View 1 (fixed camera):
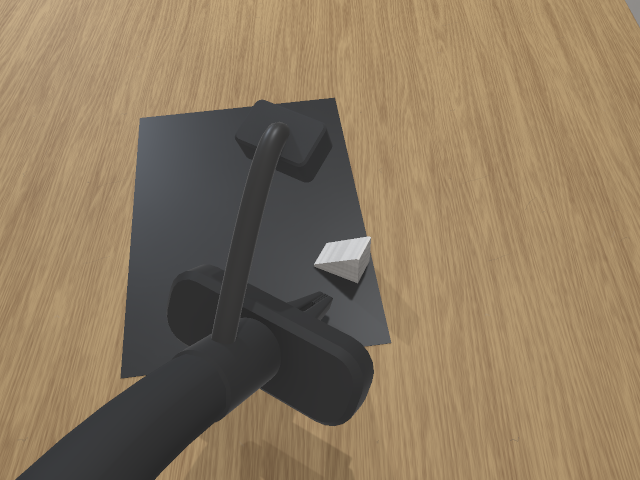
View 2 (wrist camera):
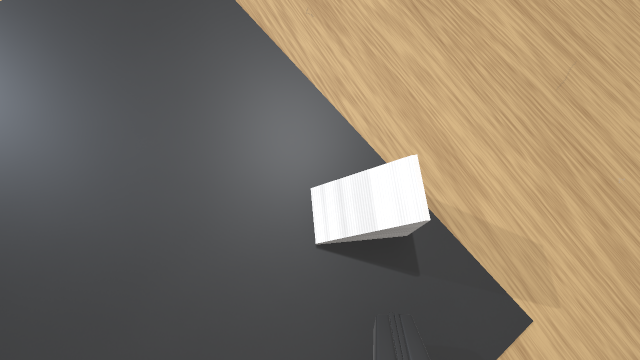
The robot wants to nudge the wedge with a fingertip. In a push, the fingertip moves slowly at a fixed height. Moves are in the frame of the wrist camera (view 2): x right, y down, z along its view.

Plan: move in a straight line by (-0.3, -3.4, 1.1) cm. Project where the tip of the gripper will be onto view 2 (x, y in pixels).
(377, 226)

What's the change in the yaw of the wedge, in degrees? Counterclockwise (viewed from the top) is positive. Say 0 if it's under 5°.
0
